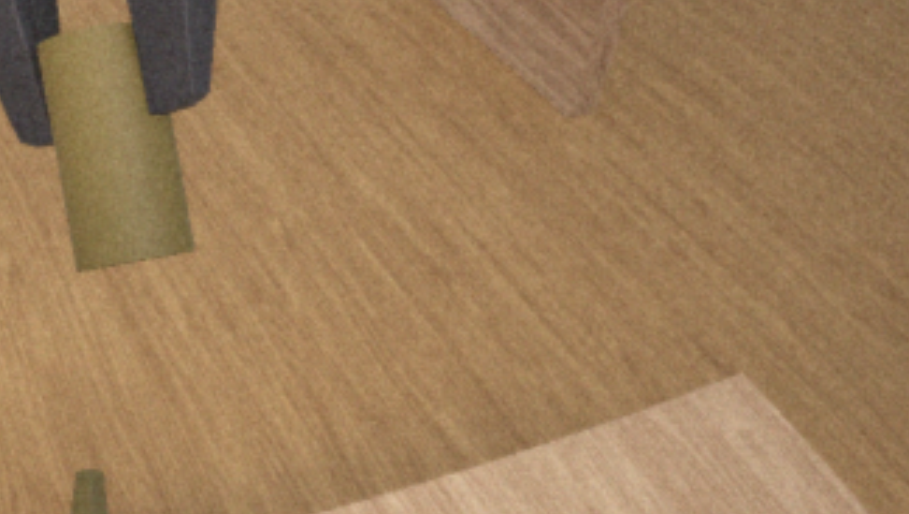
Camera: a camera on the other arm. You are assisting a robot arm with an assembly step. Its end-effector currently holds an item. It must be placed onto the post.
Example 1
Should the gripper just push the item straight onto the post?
Not yet. Tilt the item's rear end 11 degrees right and 11 degrees toward the camera, pivoting on its leading end. Shift the item 5.6 mm left and 8.1 mm toward the camera. Then guide it straight on.
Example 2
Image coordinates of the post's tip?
[89, 474]
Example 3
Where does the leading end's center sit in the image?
[136, 262]
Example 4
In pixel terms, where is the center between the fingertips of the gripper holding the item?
[111, 127]
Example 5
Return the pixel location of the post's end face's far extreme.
[90, 469]
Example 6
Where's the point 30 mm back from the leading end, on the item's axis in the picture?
[96, 43]
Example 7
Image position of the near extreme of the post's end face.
[89, 479]
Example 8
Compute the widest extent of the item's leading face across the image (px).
121 px
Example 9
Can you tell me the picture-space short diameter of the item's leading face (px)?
2 px
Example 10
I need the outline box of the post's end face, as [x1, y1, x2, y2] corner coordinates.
[75, 469, 104, 479]
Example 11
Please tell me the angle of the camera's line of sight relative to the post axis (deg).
68 degrees
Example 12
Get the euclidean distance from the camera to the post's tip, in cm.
15.7 cm
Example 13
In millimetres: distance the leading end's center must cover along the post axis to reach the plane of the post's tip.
27.1 mm
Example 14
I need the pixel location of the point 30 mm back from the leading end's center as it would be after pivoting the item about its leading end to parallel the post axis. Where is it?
[138, 35]
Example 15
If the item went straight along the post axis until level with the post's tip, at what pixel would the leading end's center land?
[132, 453]
